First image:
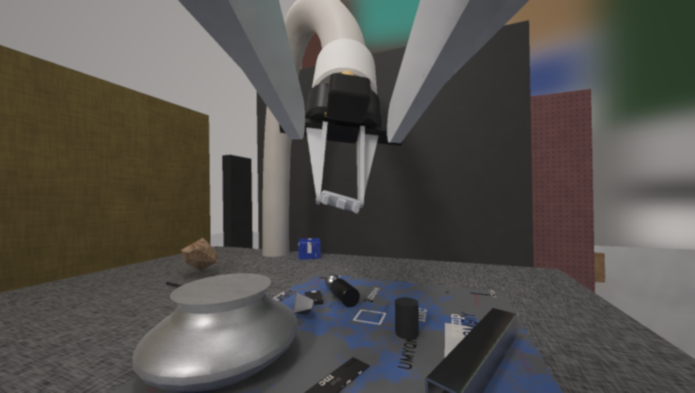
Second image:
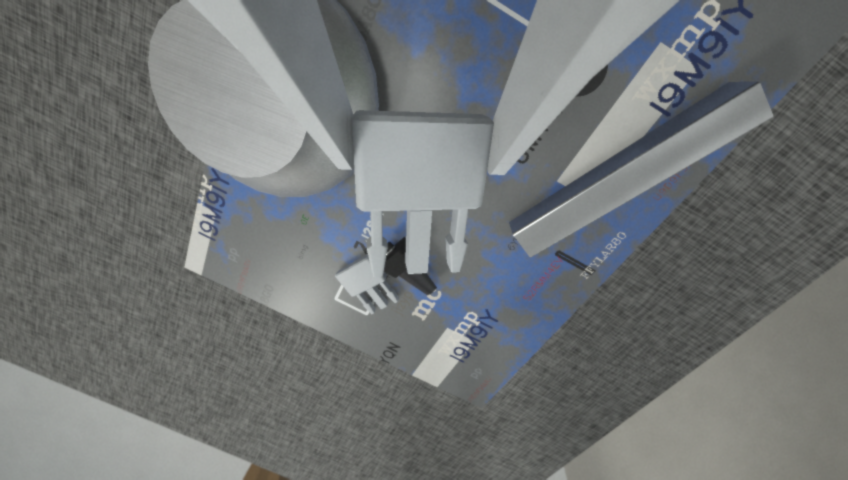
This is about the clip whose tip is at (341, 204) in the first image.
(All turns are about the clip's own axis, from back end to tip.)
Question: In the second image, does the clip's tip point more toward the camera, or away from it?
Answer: away
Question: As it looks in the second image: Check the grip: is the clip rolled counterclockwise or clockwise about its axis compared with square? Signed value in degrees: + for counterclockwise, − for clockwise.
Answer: 11
